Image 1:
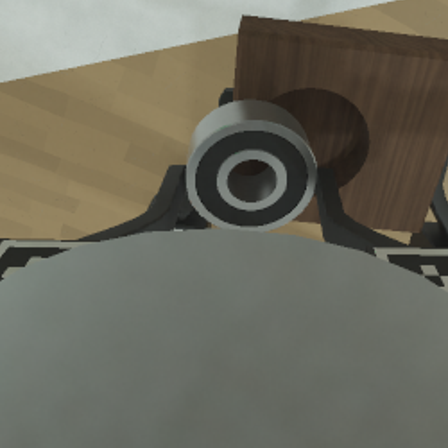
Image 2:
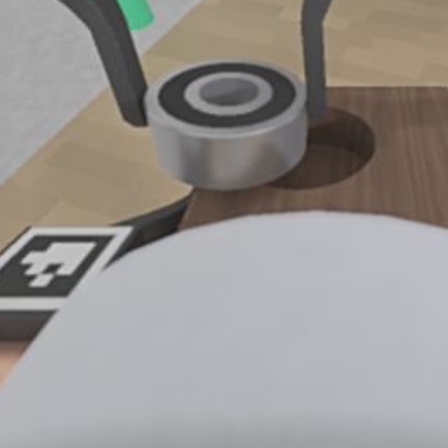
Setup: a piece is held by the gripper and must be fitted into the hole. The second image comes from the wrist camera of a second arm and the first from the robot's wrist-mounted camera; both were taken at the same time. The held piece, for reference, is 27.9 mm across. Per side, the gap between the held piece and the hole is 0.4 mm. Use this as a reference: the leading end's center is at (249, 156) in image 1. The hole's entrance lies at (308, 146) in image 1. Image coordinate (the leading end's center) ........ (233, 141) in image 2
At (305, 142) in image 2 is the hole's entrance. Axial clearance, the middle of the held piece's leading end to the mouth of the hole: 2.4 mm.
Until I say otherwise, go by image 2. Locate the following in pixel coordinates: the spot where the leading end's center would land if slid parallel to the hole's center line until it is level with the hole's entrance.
(235, 150)
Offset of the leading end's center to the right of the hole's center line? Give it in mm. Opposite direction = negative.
-13.8
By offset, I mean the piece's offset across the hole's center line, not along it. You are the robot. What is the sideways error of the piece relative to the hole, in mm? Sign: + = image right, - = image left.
-13.8 mm
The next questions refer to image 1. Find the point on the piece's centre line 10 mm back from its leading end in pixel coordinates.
(251, 179)
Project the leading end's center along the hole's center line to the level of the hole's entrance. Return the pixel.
(249, 151)
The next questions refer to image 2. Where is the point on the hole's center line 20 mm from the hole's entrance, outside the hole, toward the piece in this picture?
(297, 49)
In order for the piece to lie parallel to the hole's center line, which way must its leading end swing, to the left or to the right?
Right
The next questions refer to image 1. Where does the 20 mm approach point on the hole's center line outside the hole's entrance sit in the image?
(315, 193)
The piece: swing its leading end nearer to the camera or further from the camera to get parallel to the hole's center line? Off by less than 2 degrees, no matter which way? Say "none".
none
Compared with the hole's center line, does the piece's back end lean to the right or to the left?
Right
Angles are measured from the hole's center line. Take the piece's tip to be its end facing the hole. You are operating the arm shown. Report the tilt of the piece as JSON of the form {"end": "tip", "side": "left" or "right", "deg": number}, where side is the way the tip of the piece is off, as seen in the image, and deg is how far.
{"end": "tip", "side": "left", "deg": 6}
